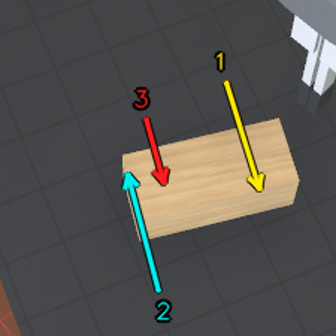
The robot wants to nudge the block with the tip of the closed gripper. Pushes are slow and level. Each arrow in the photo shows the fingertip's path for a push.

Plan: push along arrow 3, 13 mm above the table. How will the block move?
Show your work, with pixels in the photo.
The push goes from (146, 119) to (163, 182).
In the photo, it goes mostly down.
The center of mass is at (208, 180).
The push's line passes left of the center of mass.
Pushing down, left of the center of mass, turns it counterclockwise.
Answer: It slides, and turns counterclockwise by about 20° (seen from above).
